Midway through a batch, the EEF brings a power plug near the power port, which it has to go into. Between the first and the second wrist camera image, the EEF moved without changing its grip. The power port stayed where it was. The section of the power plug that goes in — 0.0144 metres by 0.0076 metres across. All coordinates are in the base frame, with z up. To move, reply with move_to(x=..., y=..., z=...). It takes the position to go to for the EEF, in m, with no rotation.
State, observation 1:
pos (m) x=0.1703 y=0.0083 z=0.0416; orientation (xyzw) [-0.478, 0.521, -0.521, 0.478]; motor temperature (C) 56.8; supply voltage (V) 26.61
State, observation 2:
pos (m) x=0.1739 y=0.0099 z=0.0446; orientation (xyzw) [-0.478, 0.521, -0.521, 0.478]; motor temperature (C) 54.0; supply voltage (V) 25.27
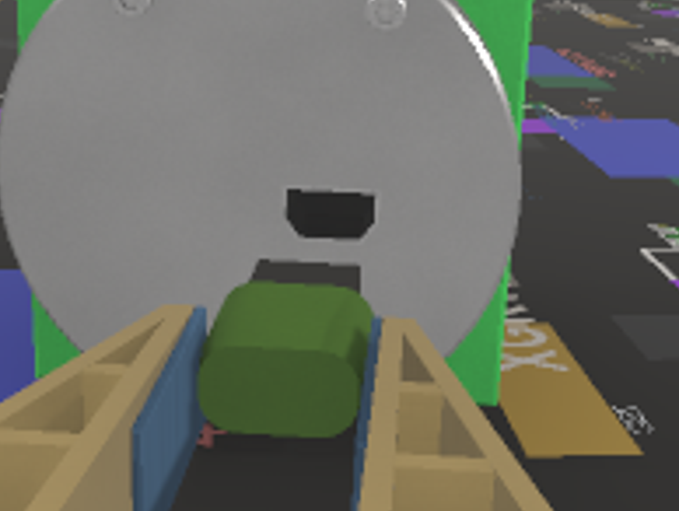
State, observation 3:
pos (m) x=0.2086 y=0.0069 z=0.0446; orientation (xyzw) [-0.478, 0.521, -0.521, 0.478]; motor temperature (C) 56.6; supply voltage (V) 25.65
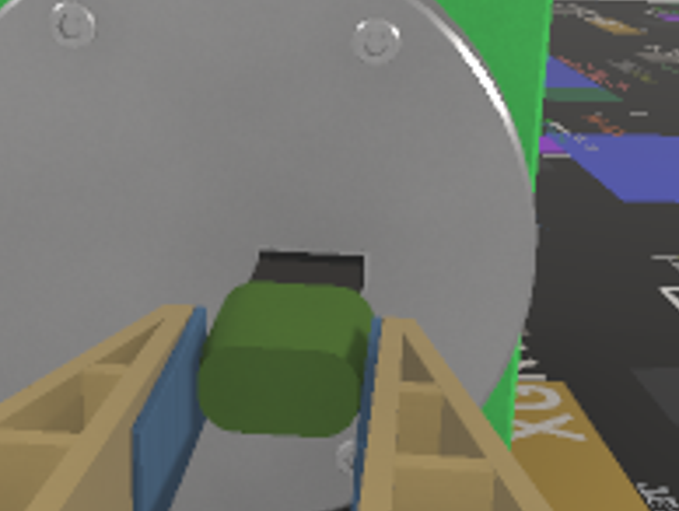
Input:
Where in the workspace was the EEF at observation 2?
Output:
x=0.1739 y=0.0099 z=0.0446
